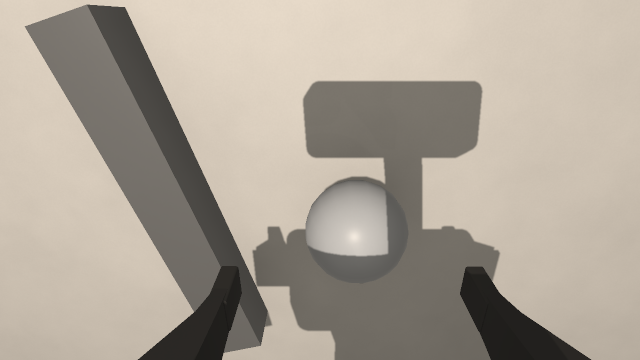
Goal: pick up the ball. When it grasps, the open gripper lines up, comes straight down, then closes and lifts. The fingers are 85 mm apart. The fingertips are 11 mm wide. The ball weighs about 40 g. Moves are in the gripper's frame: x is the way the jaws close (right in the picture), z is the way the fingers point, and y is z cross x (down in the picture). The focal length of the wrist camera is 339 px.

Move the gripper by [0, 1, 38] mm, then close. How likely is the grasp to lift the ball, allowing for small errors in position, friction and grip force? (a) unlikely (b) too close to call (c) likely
c

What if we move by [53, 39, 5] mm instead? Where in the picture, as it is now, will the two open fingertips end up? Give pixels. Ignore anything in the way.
[371, 340] and [563, 341]
